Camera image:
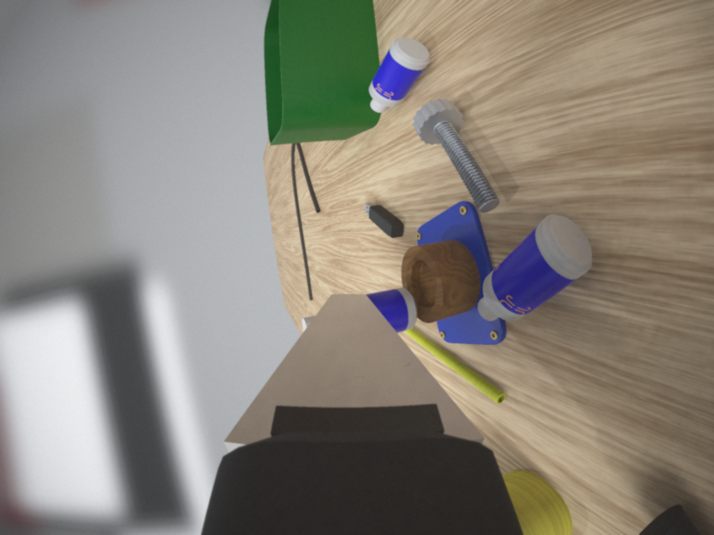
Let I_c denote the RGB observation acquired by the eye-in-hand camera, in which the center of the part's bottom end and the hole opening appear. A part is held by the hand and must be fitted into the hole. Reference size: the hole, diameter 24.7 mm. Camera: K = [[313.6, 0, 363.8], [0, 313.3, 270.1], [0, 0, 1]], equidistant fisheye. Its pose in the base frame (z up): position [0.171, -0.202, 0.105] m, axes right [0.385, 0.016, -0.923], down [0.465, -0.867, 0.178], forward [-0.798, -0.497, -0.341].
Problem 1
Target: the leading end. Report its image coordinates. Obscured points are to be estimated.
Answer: (408,308)

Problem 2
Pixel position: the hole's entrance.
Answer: (420,285)

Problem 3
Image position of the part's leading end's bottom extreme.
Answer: (411,325)

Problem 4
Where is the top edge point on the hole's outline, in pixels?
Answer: (414,261)

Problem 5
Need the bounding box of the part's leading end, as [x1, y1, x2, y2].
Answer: [399, 290, 417, 325]

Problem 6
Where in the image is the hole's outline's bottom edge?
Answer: (425,308)

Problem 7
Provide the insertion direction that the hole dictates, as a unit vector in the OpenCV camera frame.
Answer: [0.92, -0.18, 0.34]

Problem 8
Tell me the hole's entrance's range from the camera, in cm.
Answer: 15.9 cm

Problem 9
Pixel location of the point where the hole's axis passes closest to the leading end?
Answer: (413,286)

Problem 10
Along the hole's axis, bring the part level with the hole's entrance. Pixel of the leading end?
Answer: (414,306)

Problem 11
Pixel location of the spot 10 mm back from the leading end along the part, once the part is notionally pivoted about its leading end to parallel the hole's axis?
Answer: (391,312)

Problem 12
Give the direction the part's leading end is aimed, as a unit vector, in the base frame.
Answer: [-0.01, -0.05, -1.00]

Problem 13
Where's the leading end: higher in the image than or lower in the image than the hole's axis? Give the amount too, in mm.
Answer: lower, 10 mm

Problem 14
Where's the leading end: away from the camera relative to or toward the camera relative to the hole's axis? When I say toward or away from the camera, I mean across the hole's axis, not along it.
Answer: away

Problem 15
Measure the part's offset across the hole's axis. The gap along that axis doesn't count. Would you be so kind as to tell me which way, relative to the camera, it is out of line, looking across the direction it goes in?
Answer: Away from the camera

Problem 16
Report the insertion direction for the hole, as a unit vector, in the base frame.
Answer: [0.00, 0.00, -1.00]

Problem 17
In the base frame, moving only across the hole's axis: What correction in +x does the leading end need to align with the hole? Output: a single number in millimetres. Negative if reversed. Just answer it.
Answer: 2

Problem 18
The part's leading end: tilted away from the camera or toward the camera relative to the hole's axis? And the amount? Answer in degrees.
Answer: away, 2.3°

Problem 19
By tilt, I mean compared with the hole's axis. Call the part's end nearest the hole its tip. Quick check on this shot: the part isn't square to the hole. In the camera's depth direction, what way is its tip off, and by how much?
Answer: Away from the camera, 2.3°

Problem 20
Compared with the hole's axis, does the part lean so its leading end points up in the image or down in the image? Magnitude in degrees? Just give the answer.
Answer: down, 1.6°

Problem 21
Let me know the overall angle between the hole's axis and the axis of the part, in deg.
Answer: 2.9°
